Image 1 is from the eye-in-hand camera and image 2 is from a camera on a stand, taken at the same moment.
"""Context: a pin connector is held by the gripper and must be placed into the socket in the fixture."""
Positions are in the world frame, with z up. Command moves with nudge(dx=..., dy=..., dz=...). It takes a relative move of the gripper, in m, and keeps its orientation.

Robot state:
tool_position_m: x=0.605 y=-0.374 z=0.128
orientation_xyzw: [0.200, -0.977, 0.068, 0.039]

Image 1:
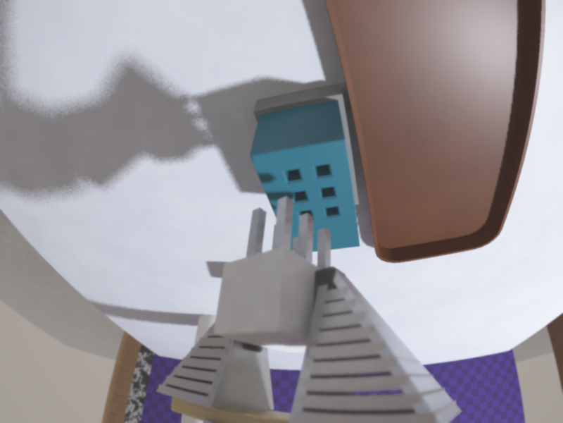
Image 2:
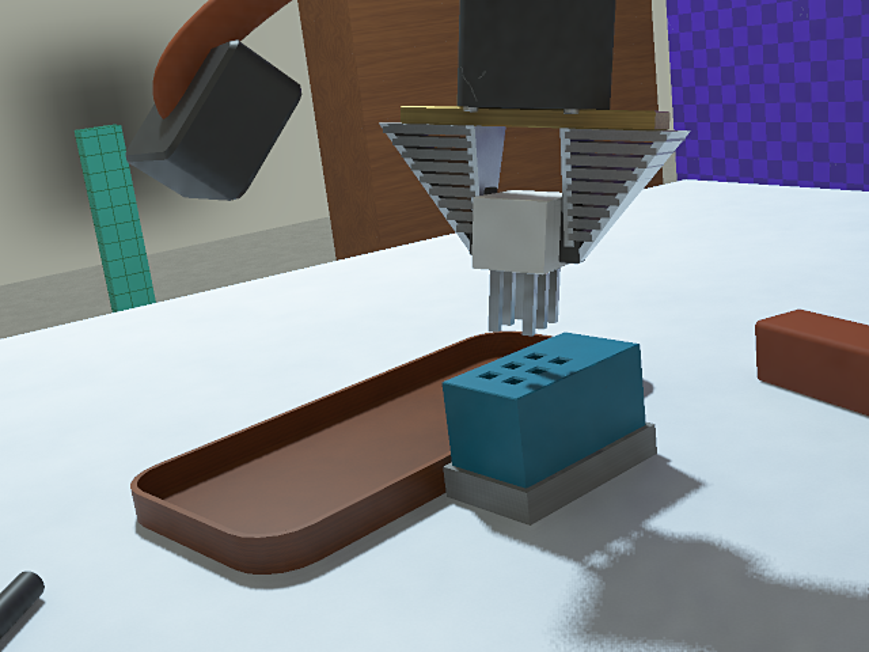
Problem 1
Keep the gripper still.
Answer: nudge(dx=0.000, dy=0.000, dz=0.000)
